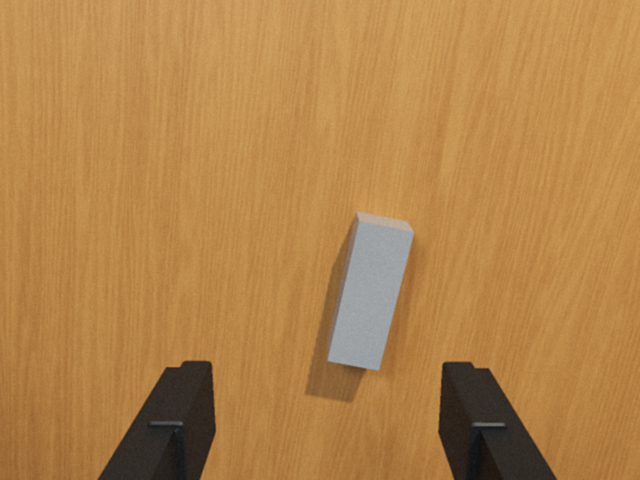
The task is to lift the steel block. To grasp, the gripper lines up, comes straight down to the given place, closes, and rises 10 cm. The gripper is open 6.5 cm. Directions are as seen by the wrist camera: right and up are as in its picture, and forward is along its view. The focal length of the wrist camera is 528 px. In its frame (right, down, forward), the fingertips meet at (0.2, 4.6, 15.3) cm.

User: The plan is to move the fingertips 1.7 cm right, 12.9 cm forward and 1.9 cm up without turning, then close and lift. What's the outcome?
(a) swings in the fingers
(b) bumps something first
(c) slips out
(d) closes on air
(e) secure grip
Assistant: e
